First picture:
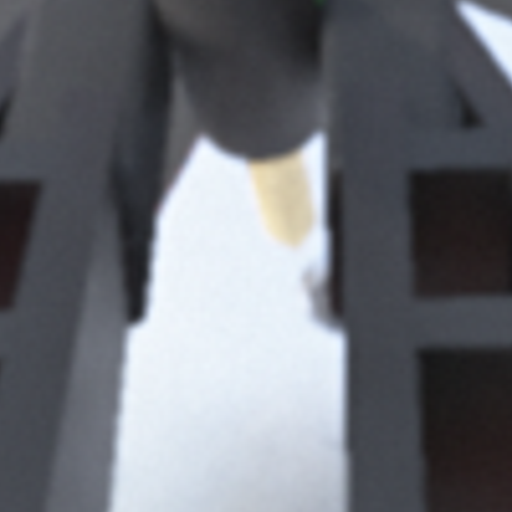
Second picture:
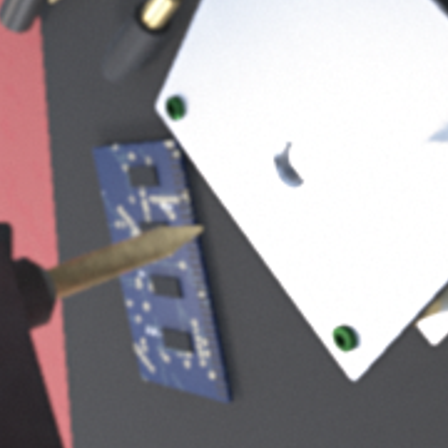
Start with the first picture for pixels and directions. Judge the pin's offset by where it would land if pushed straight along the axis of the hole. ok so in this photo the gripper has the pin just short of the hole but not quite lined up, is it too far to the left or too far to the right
too far to the left
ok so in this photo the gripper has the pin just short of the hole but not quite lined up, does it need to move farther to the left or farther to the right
farther to the right
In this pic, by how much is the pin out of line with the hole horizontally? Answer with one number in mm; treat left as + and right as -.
+4.0 mm
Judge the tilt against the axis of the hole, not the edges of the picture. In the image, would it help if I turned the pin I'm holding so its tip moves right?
No
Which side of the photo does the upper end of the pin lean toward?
The left.
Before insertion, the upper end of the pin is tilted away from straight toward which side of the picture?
Left
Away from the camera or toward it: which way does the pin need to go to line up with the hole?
away
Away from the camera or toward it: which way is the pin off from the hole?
toward
